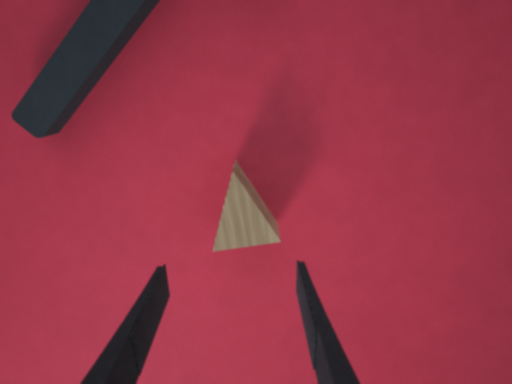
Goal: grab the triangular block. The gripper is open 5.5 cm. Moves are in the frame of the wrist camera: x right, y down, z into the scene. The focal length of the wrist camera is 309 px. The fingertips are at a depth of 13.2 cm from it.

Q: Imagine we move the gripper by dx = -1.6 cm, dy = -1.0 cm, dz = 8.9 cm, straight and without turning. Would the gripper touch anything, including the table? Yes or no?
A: Yes
